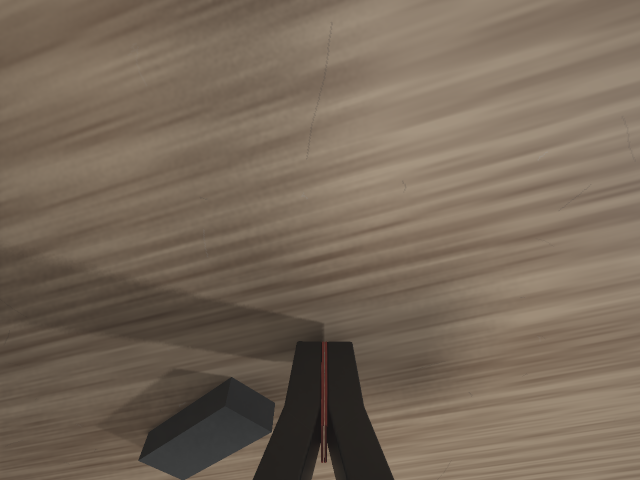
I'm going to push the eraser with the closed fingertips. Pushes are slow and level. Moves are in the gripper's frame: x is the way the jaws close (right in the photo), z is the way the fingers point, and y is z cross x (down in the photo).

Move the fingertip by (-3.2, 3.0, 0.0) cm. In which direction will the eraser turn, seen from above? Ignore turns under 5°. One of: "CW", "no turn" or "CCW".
no turn

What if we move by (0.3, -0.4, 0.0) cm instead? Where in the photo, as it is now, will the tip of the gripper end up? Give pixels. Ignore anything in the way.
(333, 352)

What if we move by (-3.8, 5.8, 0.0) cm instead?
(227, 456)

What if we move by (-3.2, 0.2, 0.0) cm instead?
(223, 365)

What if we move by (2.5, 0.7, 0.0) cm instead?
(401, 375)
